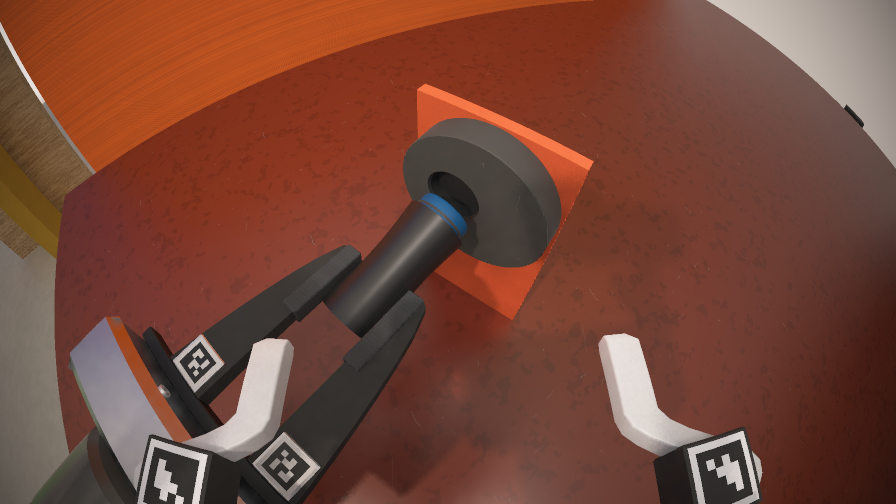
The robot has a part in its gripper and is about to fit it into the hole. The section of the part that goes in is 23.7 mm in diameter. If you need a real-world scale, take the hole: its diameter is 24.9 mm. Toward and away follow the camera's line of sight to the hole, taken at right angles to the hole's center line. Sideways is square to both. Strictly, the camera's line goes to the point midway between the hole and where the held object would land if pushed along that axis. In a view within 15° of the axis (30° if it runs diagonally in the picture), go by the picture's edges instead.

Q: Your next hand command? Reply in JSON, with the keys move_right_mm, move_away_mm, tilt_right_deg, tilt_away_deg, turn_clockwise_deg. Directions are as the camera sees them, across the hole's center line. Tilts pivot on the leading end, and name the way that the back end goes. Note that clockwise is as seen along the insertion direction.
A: {"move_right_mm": -2.7, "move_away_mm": -0.3, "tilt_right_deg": 1, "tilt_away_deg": -15, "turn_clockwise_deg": 0}
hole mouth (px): (452, 196)
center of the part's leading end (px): (446, 211)
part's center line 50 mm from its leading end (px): (366, 300)
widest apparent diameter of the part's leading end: 53 px
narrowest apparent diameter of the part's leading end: 14 px
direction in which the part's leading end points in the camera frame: [0.65, -0.73, 0.20]
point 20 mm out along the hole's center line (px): (425, 226)
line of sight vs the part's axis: 74.2°
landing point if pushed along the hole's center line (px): (456, 200)
